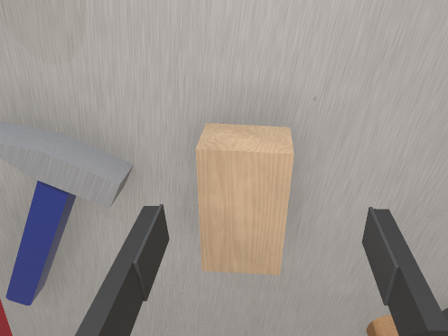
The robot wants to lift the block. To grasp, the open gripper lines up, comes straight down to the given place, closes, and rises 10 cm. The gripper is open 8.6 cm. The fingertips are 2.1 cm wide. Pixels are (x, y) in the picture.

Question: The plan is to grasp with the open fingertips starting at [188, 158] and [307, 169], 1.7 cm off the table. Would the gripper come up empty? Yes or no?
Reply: No
